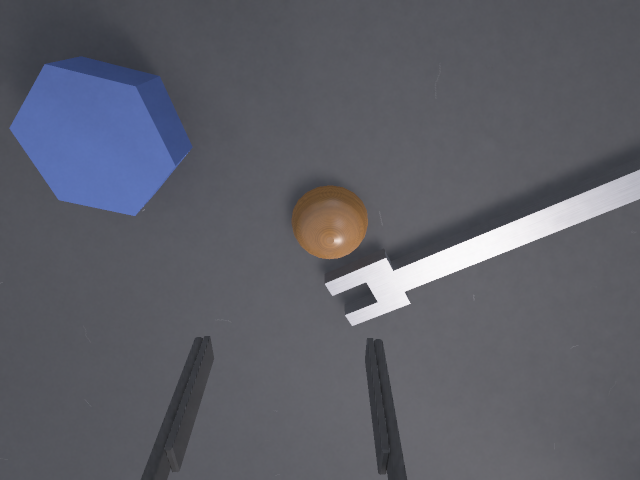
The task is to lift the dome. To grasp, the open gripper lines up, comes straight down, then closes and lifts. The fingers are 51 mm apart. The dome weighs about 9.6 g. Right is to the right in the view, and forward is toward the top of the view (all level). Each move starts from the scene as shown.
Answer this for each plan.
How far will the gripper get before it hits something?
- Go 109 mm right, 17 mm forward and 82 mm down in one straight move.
About 128 mm
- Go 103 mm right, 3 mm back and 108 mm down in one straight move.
About 107 mm
